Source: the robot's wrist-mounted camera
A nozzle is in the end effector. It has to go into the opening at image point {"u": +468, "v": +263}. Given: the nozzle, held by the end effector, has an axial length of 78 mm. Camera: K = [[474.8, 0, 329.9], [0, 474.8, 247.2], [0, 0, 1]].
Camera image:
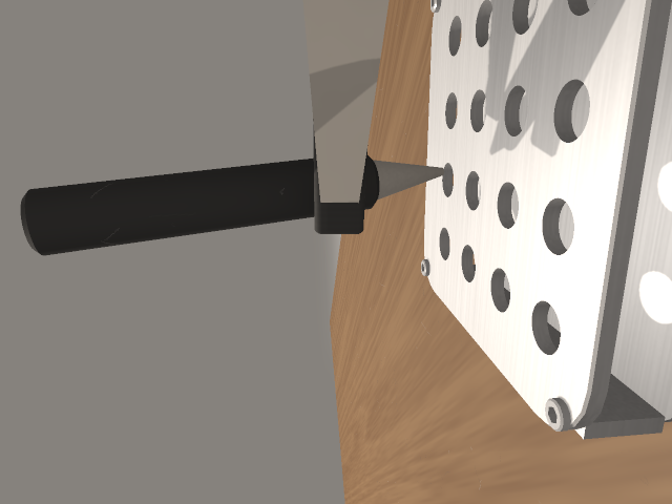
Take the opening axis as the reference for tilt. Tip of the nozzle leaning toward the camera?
No

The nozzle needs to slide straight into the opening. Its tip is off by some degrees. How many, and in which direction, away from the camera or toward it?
11 degrees, away from the camera.

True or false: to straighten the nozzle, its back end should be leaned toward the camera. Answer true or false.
false

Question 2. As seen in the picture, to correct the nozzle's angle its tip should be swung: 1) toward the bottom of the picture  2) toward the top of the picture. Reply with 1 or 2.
1

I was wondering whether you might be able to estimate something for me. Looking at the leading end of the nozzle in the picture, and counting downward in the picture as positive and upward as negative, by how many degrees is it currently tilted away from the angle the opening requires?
-6°

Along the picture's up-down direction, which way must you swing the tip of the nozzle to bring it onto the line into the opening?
Downward

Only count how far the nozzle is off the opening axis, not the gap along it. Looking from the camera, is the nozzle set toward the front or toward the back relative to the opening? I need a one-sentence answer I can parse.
It is set toward the front.

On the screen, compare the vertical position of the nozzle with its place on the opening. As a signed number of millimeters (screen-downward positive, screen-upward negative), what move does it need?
+21.0 mm
